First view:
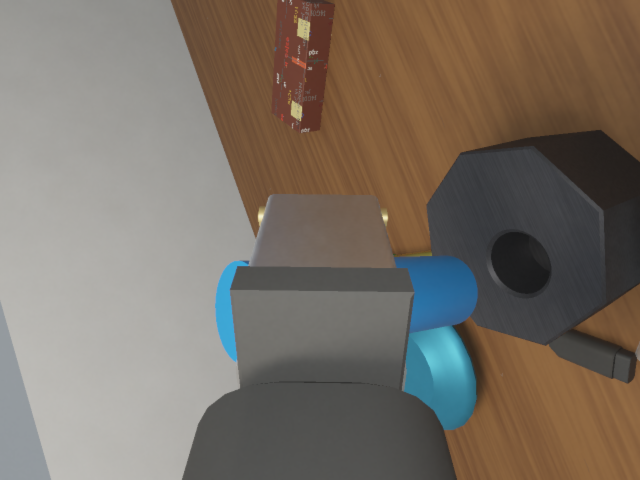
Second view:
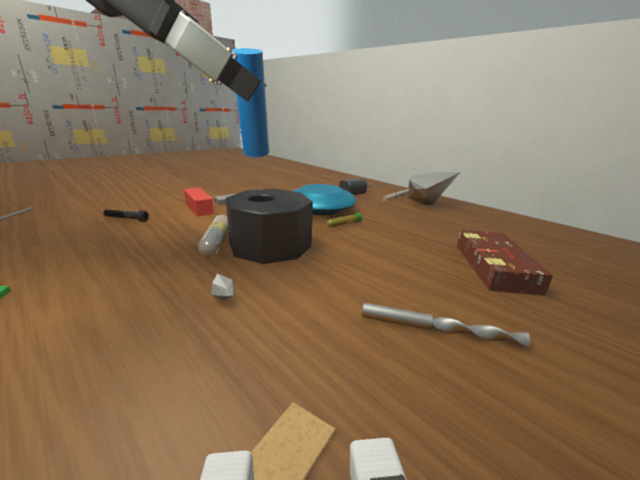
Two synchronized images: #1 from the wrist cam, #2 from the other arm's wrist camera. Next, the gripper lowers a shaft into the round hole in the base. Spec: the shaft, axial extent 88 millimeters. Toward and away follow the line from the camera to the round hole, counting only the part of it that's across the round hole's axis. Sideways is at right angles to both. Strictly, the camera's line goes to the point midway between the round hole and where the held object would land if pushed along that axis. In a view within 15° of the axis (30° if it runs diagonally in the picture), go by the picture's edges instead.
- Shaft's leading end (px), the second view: (256, 151)
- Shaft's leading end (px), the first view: (446, 290)
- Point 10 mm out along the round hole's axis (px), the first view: (502, 270)
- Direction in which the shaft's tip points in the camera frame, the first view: [0.78, 0.01, 0.63]

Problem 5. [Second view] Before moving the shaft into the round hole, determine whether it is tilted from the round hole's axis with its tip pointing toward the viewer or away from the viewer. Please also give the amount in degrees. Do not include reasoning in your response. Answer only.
Away, 16 deg

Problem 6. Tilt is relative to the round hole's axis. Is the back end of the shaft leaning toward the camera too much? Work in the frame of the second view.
Yes
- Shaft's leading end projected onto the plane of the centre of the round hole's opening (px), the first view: (524, 255)

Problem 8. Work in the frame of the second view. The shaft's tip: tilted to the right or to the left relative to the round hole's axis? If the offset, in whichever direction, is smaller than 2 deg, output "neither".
Right

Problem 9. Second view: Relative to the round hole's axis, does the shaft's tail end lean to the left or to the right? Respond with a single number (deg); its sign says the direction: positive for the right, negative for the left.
-3
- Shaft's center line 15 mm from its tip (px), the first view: (421, 292)

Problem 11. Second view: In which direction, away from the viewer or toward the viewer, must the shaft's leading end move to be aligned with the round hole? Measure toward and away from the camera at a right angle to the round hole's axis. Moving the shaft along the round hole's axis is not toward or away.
Away
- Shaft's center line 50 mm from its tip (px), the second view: (251, 99)
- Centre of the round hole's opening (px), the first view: (516, 264)
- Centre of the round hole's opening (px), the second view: (261, 197)
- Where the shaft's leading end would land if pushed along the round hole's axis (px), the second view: (258, 199)

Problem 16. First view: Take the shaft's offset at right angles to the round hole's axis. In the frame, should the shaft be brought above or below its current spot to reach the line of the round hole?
Below

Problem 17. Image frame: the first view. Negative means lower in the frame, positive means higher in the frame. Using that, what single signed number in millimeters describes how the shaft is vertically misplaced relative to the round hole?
+2 mm
